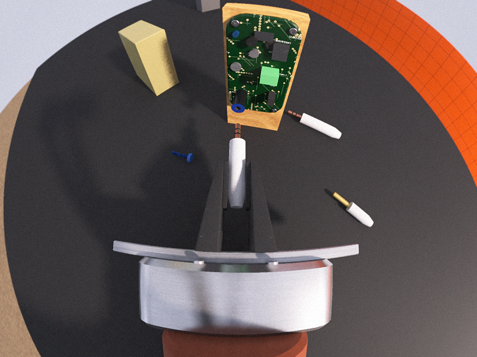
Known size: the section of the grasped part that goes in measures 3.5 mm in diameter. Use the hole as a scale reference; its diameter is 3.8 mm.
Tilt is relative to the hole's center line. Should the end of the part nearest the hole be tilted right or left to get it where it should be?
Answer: right

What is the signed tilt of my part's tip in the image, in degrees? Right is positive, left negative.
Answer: -9.4°

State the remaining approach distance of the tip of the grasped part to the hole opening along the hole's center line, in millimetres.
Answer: 9.5 mm

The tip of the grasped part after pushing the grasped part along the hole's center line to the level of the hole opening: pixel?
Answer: (240, 113)

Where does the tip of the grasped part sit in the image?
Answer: (237, 124)

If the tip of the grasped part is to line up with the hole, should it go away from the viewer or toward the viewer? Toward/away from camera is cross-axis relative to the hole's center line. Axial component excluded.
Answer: toward

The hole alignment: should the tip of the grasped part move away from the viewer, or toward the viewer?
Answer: toward

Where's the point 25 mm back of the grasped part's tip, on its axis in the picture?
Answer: (237, 158)

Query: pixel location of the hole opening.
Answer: (237, 108)

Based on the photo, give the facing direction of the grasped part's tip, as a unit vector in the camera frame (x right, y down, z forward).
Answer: [0.01, -0.94, 0.35]
